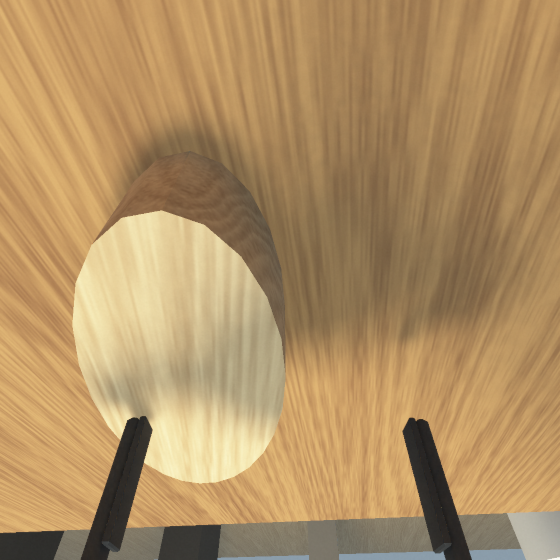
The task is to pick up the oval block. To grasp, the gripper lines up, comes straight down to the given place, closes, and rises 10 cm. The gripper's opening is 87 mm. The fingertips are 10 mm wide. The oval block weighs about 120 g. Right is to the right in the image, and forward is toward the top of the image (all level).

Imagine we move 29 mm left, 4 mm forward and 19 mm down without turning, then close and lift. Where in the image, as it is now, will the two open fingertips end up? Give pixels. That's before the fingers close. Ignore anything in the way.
(82, 367) and (315, 369)

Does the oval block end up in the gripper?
Yes
